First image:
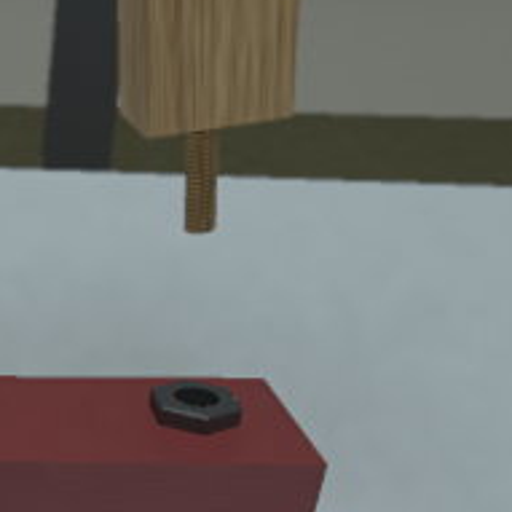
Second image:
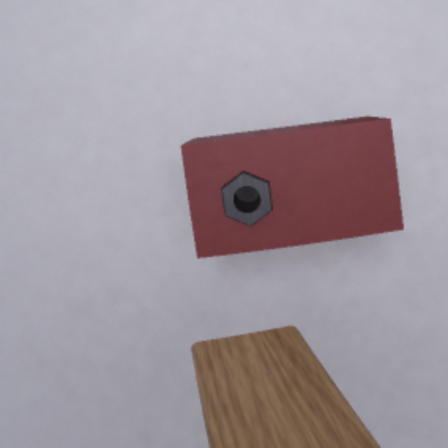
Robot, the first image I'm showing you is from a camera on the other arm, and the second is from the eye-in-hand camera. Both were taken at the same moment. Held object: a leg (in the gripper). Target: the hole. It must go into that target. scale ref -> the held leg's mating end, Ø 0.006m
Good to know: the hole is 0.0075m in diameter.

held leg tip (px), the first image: [199, 229]
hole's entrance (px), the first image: [196, 396]
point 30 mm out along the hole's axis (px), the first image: [230, 215]
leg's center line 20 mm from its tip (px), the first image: [201, 117]
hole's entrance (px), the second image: [246, 199]
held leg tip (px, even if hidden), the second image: [240, 350]
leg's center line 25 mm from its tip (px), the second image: [255, 390]
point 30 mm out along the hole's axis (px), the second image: [245, 218]
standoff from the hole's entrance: 16.9 mm
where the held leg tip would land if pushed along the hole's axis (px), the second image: [241, 329]
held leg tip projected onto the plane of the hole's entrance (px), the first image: [184, 316]

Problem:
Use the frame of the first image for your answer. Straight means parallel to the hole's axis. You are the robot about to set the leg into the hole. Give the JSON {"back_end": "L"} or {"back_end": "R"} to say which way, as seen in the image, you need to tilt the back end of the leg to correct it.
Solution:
{"back_end": "R"}

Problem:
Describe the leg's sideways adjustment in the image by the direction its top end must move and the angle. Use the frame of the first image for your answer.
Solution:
Right, 8°

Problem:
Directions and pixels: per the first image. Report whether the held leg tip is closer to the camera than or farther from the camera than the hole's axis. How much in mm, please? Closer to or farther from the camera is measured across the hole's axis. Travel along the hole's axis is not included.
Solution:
36.7 mm farther

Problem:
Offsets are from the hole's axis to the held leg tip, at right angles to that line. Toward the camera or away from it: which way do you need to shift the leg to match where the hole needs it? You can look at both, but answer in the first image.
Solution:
Toward

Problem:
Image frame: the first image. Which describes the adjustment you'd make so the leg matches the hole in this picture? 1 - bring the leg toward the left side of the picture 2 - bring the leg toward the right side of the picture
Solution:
2

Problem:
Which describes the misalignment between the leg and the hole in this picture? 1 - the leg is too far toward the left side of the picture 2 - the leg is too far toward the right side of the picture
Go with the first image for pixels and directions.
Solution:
1
